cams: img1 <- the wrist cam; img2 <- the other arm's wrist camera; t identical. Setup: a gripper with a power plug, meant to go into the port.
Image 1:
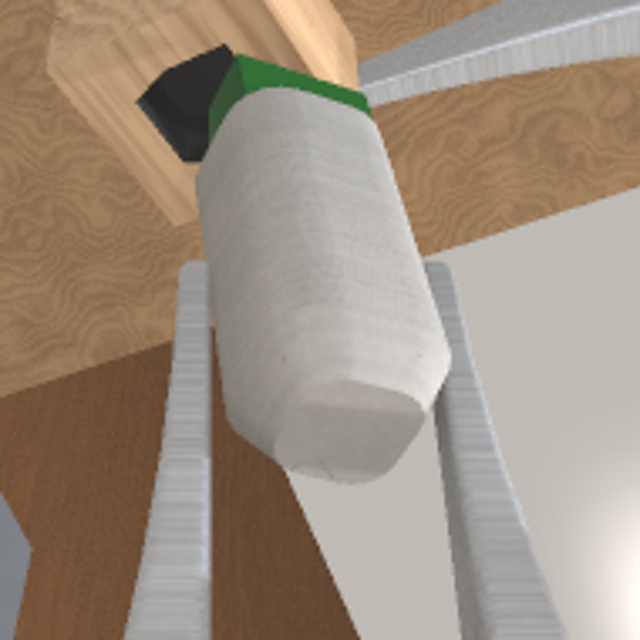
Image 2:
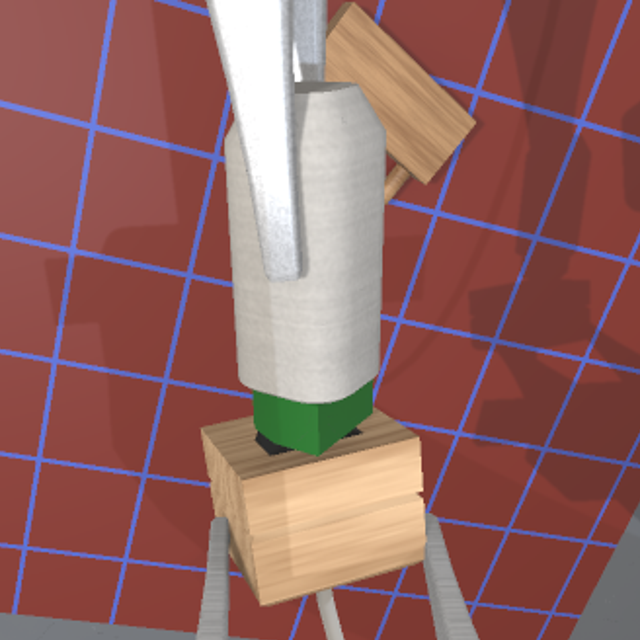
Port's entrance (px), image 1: [209, 112]
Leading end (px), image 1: [277, 118]
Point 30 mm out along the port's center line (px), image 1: [205, 298]
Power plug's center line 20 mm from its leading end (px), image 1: [301, 225]
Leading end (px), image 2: [309, 425]
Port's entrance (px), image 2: [303, 431]
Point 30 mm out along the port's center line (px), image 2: [282, 255]
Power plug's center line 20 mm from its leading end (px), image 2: [307, 305]
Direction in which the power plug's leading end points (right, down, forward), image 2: [0.05, 0.87, 0.50]
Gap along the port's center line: 4.2 mm
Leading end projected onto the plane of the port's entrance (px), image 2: [312, 449]
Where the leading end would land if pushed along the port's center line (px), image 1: [276, 94]

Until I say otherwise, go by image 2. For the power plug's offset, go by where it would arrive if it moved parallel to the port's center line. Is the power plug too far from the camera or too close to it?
Too close to the camera, by 8.4 mm.

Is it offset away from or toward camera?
Toward

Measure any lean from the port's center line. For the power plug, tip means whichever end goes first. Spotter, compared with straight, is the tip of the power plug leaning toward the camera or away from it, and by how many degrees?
Away from the camera, 7°

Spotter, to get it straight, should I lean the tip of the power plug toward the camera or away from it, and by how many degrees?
Toward the camera, 7°

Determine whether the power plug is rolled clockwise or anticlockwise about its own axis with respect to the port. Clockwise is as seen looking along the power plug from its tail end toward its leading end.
Anticlockwise

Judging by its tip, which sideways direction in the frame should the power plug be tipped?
Right

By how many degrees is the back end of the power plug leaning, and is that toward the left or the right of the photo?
5°, toward the right.

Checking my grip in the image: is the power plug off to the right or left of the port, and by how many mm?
Right, 1.2 mm

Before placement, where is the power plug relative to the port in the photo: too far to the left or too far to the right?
It's too far to the right.
